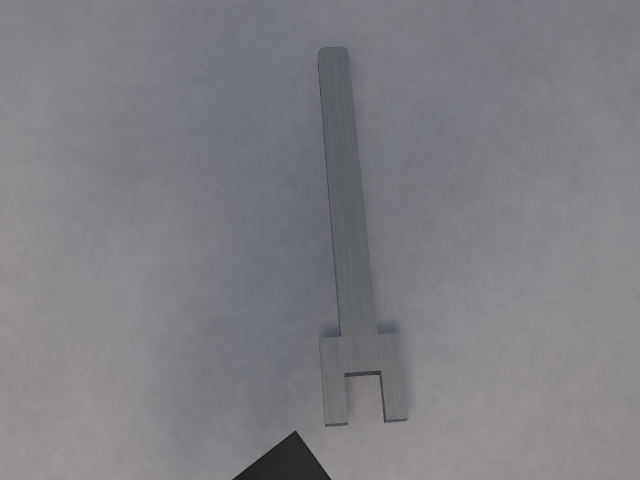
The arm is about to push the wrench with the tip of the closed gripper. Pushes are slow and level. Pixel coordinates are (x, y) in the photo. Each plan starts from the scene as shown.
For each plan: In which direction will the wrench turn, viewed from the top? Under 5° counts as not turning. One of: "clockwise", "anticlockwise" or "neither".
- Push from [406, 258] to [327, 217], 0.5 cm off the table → neither
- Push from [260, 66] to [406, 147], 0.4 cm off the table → clockwise
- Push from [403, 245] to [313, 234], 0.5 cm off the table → clockwise
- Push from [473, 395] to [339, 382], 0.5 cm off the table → clockwise
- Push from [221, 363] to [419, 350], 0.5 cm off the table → anticlockwise
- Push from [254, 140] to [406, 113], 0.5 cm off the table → clockwise
